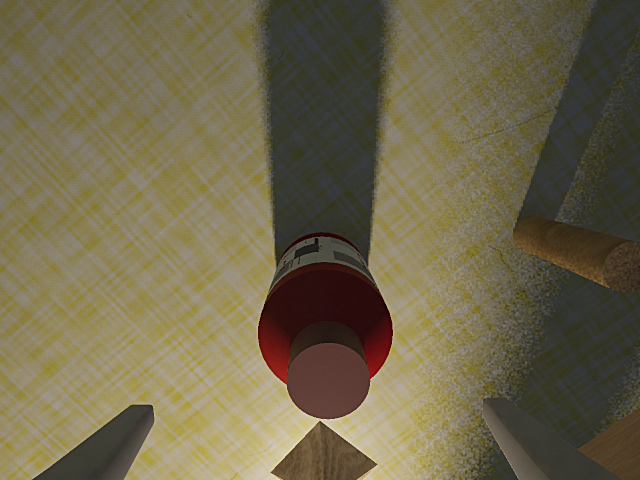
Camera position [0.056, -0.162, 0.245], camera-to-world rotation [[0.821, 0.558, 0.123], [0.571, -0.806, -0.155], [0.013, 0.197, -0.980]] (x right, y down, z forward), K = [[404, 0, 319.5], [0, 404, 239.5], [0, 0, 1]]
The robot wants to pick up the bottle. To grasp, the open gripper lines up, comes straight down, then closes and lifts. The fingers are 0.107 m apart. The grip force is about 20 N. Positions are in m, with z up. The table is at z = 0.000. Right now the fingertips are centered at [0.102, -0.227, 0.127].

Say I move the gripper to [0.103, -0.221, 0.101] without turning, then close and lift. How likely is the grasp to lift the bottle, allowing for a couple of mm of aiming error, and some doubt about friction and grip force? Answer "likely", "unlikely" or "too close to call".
likely

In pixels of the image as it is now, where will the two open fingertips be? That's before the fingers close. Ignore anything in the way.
[190, 361] and [466, 355]

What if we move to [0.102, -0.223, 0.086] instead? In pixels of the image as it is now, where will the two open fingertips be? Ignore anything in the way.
[195, 347] and [448, 343]
